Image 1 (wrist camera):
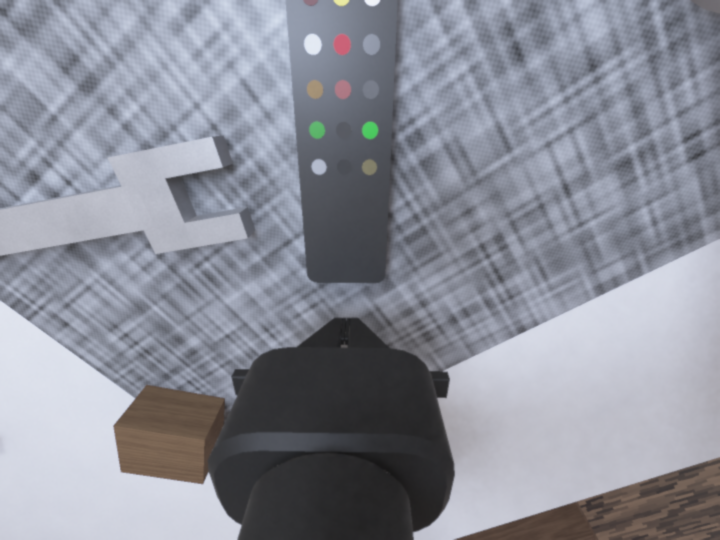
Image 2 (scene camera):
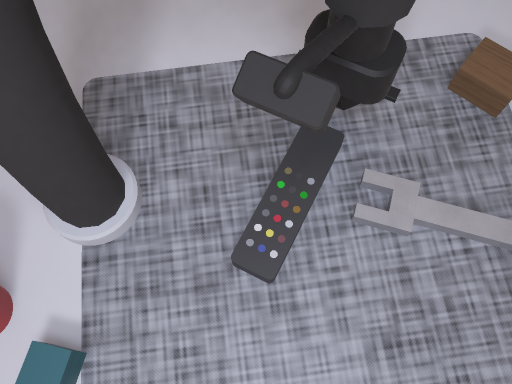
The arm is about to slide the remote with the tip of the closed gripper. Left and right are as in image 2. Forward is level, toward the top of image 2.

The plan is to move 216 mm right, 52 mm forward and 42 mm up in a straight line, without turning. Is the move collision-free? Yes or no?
No
